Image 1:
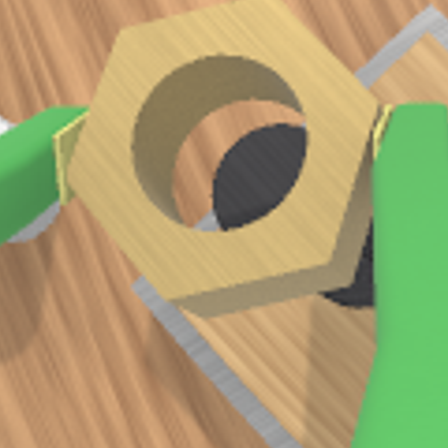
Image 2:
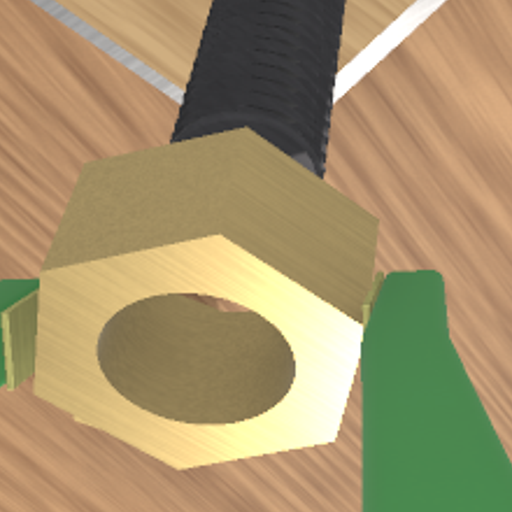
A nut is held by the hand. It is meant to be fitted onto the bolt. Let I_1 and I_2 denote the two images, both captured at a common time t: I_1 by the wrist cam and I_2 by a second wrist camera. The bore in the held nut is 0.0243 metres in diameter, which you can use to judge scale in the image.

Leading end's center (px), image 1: (251, 177)
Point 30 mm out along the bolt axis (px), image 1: (229, 150)
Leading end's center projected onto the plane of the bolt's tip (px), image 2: (241, 172)

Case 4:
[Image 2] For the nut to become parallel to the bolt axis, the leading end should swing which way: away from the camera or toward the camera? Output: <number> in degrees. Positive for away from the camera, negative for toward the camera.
2.5

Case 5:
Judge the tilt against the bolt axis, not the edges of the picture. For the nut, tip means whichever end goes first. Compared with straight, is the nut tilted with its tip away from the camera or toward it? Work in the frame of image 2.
It's tilted with its tip toward the camera.
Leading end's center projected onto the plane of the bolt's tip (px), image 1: (278, 199)
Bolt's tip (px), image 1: (278, 191)

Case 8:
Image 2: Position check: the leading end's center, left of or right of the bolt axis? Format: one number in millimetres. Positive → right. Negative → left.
-0.4
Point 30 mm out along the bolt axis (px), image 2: (213, 320)
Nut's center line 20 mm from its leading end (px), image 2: (198, 359)

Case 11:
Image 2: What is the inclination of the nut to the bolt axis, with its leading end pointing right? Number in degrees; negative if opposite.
1.1
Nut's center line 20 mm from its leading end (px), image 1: (218, 142)
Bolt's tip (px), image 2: (243, 179)

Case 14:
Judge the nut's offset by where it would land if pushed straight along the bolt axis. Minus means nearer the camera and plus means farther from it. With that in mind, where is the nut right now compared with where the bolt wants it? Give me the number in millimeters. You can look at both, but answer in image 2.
-1.3 mm

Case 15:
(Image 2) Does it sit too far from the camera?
No.
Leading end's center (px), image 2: (224, 250)
